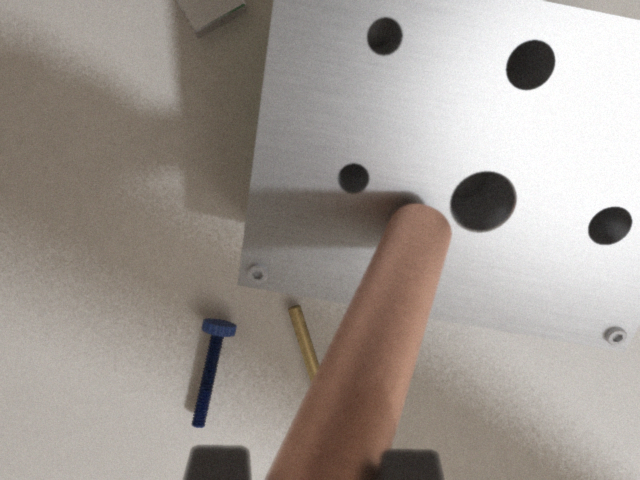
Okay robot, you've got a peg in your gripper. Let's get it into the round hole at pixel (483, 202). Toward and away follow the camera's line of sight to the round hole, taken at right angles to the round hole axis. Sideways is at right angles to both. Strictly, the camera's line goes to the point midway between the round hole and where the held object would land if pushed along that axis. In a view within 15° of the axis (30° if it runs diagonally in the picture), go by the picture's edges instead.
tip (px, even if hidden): [421, 227]
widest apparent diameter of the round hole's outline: 66 px
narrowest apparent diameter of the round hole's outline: 56 px
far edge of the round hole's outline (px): [495, 227]
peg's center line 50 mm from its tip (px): [367, 367]
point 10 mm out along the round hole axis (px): [493, 217]
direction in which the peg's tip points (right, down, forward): [0.35, -0.54, 0.76]
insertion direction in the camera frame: [0.04, -0.43, 0.90]
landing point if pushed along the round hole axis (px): [419, 222]
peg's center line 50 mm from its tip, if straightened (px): [463, 346]
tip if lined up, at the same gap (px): [486, 207]
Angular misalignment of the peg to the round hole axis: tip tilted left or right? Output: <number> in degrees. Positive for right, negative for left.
21
